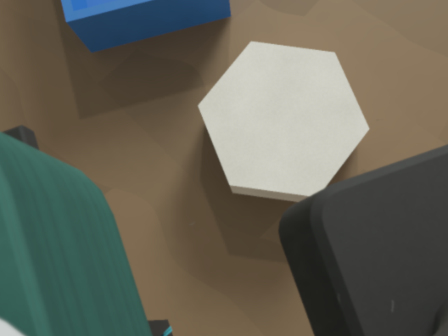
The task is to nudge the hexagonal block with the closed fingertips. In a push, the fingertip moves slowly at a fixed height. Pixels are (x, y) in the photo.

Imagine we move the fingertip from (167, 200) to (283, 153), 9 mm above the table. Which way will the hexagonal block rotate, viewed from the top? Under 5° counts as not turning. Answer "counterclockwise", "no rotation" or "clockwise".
counterclockwise
